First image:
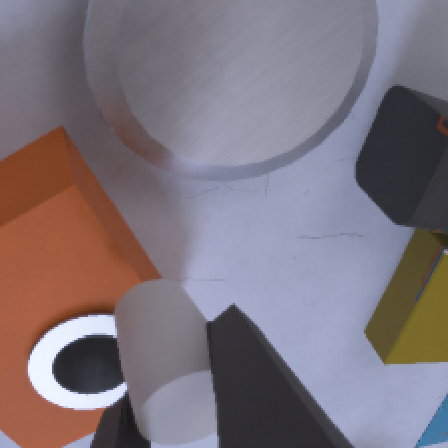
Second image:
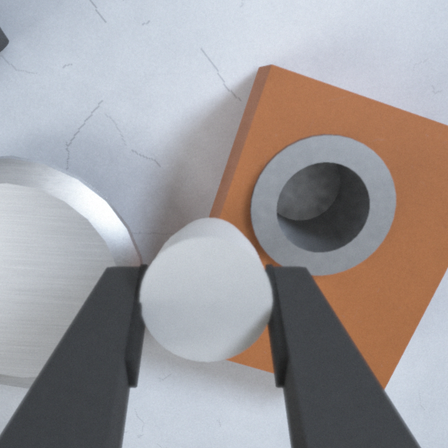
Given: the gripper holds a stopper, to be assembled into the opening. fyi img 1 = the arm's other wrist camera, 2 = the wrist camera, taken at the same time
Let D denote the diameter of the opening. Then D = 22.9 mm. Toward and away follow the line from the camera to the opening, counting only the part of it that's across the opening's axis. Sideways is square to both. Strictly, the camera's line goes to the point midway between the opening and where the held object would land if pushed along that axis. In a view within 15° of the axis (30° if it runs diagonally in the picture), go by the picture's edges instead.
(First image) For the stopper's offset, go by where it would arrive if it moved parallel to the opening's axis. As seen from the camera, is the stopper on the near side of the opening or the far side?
near
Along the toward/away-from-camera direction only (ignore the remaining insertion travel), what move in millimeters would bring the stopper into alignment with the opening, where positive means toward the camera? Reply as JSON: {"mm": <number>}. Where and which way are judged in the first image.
{"mm": -23.5}
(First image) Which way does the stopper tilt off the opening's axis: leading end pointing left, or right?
Left
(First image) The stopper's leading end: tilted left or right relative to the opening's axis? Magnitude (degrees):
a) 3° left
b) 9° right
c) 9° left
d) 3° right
a
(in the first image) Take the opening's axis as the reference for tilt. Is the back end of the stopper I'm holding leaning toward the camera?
No.
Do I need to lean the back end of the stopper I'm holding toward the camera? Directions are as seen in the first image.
Yes.
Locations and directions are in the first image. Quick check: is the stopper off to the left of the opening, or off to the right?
It's off to the right.
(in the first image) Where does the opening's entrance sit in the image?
(94, 365)
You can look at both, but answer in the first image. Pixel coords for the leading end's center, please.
(151, 310)
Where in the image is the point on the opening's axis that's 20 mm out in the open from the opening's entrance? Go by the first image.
(105, 422)
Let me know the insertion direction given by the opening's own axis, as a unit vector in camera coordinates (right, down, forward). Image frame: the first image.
[-0.22, -0.57, 0.79]
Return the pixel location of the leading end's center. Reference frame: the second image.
(209, 255)
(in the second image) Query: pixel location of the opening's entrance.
(323, 208)
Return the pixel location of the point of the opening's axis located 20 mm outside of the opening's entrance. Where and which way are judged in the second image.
(343, 232)
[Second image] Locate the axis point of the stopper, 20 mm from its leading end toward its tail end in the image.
(207, 282)
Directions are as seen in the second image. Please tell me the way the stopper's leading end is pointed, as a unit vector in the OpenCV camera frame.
[0.03, -0.27, 0.96]
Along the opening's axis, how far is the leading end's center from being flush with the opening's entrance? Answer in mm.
9.8 mm
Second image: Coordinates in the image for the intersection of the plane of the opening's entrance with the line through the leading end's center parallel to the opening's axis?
(210, 242)
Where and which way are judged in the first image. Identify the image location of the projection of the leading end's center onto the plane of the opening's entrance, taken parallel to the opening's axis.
(143, 284)
